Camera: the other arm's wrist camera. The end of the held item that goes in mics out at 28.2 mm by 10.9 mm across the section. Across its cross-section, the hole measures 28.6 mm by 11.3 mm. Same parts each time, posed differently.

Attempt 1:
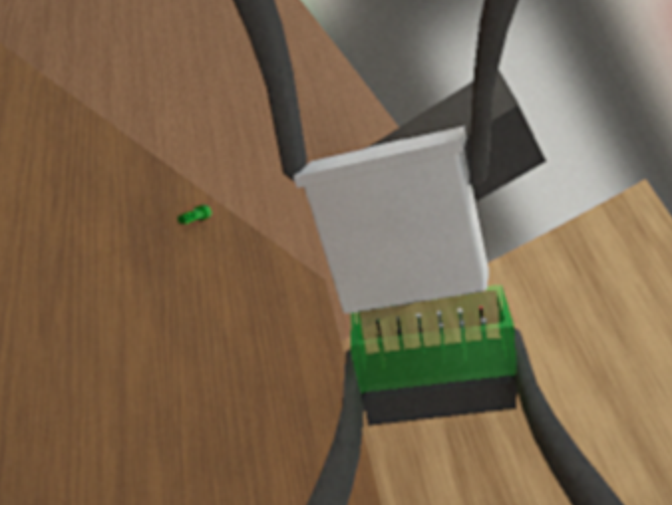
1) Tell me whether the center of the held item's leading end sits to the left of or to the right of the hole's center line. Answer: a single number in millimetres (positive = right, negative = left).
-1.9

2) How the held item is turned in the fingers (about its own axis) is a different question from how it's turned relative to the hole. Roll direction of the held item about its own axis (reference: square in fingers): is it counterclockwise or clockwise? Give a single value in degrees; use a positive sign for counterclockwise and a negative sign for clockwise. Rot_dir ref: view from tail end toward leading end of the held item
-2.3

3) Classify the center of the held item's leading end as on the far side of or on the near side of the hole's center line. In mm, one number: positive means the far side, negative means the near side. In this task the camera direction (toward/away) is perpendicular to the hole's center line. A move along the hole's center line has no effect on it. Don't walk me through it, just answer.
1.7

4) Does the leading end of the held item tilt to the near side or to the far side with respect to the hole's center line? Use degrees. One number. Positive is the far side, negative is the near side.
-11.4

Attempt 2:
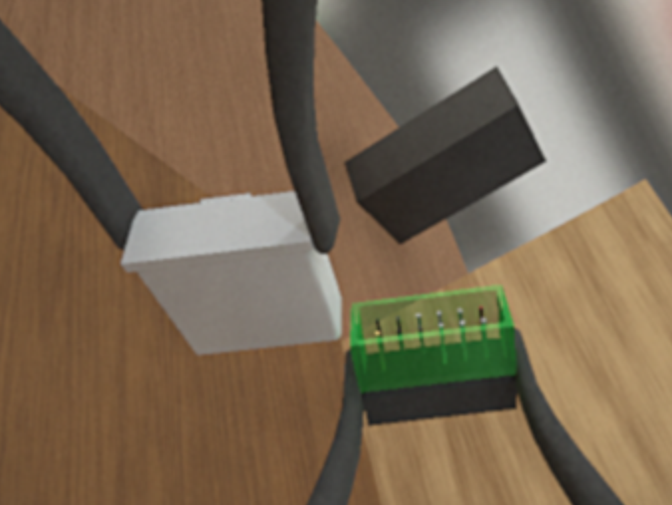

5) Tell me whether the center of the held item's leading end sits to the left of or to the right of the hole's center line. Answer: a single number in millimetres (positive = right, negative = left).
-30.8

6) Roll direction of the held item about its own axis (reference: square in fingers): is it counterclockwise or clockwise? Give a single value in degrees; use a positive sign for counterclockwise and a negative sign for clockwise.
9.8

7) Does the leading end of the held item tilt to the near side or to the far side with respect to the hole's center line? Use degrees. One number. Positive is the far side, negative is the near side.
17.6

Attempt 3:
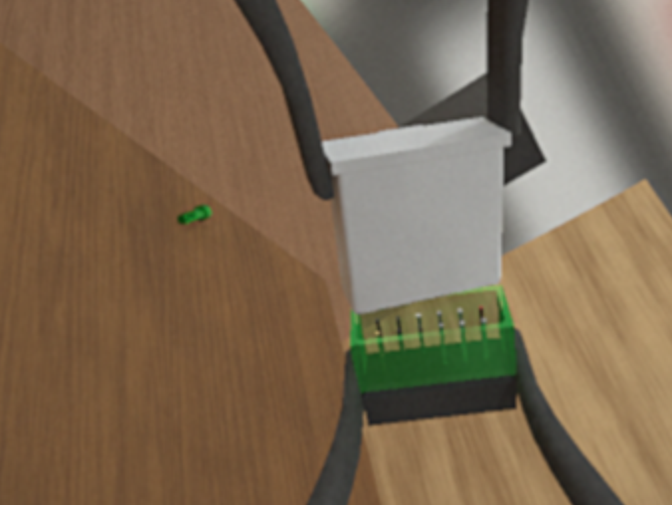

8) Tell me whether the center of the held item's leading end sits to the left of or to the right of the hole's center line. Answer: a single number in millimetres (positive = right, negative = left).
-0.9

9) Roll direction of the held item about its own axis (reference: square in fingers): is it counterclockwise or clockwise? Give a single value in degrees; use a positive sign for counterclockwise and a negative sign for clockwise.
0.6

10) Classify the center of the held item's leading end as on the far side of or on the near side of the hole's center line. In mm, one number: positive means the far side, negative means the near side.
-2.1

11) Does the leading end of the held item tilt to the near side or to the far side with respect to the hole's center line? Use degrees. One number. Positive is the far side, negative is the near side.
-4.2

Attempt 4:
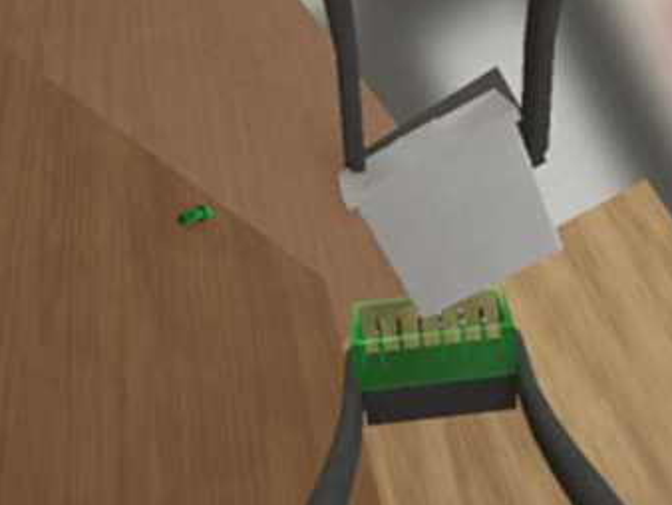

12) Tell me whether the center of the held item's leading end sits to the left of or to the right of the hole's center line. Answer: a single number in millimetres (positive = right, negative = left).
11.2

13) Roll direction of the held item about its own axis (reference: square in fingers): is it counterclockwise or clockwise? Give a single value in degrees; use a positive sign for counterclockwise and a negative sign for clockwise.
5.0

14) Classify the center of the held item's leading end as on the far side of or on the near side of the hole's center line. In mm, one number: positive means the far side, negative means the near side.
-1.0

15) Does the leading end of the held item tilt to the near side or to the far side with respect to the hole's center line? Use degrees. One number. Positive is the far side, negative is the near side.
2.6

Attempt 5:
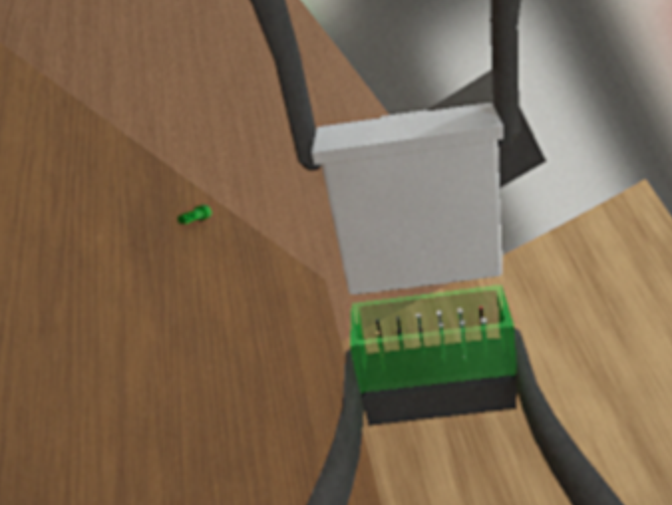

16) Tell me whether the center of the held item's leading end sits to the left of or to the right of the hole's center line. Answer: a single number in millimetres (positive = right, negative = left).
0.0

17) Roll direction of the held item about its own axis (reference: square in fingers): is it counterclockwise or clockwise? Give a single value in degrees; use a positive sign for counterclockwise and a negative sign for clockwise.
0.0

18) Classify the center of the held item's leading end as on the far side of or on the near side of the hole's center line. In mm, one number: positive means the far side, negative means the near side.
0.0

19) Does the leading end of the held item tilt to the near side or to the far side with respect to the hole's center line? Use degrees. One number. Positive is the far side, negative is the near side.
0.0

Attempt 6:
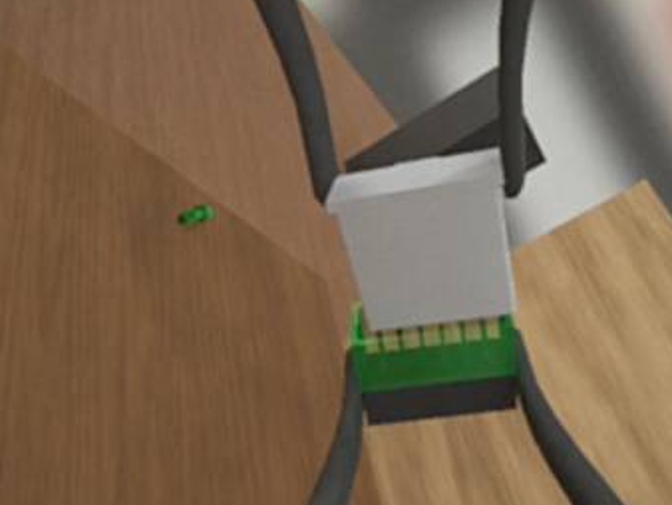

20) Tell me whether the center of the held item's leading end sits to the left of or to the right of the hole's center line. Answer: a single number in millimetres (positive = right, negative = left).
2.6

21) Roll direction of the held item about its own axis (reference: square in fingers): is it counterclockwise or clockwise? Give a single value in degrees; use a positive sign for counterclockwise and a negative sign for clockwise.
8.7

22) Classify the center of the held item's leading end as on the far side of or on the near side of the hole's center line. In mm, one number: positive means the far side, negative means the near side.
-0.1

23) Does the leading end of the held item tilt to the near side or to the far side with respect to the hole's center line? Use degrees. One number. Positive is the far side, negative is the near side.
-2.1

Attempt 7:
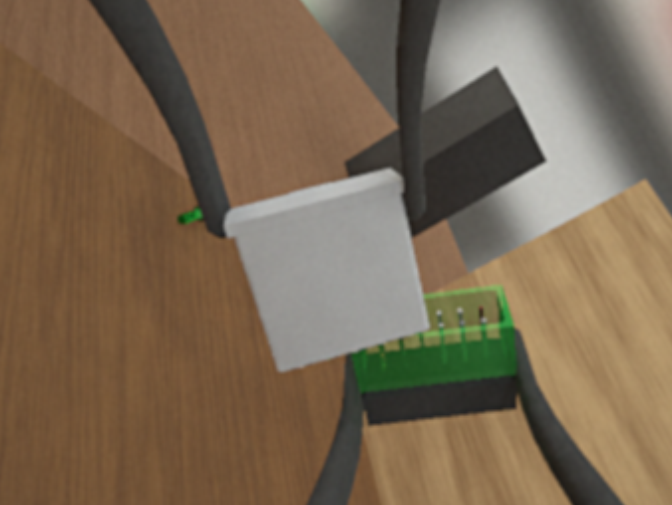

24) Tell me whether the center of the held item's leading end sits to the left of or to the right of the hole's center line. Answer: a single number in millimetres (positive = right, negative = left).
-15.4

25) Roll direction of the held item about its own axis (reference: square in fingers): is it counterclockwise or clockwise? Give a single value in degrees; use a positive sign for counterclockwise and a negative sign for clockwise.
11.4

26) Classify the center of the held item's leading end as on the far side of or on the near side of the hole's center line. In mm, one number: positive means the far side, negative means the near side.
-6.7

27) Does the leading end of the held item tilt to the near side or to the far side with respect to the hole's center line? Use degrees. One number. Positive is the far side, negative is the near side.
-11.7

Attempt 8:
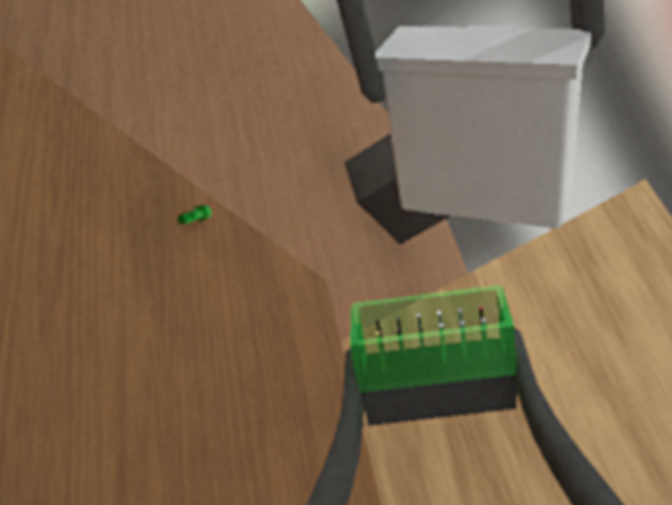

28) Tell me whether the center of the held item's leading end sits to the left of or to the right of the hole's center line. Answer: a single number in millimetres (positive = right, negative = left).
12.3

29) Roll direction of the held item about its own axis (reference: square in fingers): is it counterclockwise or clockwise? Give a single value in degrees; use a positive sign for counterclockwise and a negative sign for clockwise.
-25.6

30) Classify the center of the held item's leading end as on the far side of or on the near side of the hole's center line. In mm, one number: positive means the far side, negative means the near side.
1.5

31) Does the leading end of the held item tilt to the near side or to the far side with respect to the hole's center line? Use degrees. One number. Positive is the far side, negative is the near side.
8.9
